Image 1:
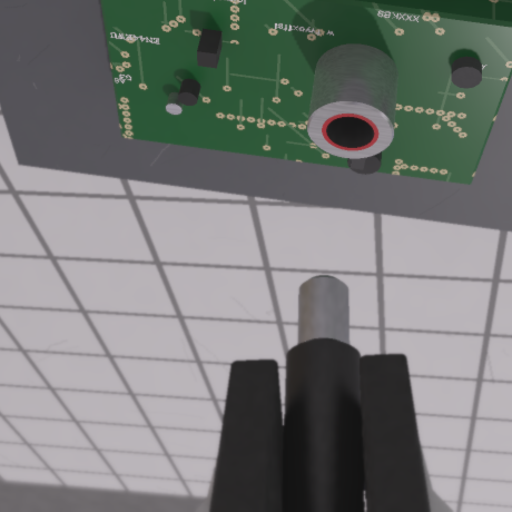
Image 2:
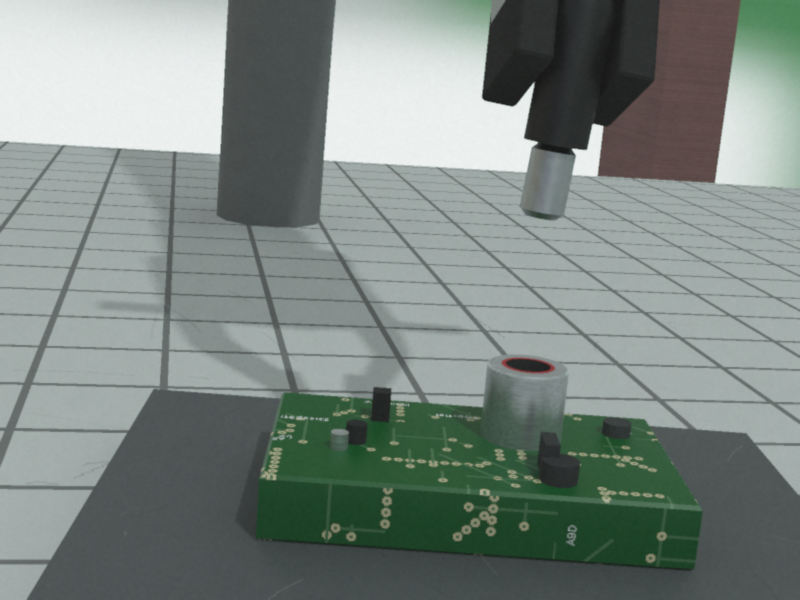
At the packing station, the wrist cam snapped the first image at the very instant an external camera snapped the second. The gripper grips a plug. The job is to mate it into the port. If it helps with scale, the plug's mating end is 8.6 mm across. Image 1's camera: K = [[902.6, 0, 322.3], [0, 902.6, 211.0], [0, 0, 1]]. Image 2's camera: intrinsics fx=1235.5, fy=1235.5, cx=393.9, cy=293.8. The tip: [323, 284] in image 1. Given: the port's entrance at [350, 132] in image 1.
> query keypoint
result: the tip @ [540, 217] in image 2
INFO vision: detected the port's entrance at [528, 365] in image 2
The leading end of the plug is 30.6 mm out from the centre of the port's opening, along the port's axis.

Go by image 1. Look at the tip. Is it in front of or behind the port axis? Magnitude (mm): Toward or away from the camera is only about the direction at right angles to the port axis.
Behind, 4.4 mm
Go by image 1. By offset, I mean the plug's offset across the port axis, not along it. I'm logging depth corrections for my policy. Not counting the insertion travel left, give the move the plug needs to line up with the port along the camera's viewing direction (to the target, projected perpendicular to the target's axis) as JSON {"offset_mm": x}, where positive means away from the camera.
{"offset_mm": -4.4}
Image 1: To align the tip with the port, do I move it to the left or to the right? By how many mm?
Right, 1.5 mm
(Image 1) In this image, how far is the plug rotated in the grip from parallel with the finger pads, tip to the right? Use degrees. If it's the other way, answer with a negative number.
2
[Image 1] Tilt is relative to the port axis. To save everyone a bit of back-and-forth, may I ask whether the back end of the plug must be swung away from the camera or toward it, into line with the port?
Away
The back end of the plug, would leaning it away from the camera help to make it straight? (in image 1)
Yes
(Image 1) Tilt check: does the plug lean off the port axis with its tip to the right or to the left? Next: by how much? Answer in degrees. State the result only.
Left, 6°
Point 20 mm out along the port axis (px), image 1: [340, 220]
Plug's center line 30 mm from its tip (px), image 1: [323, 452]
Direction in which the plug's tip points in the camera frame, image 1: [0.00, -0.80, 0.60]
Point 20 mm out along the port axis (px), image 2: [538, 267]
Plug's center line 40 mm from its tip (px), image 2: [583, 4]
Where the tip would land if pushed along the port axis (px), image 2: [523, 371]
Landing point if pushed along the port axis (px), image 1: [340, 146]
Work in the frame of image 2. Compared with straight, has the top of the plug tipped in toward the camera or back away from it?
It has tipped 3 degrees back away from the camera.
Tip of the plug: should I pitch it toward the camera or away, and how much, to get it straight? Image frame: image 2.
Away, 3°
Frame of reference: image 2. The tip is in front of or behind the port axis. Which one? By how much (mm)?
In front, 4.6 mm
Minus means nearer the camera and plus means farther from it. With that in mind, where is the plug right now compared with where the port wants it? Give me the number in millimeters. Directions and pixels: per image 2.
-4.6 mm
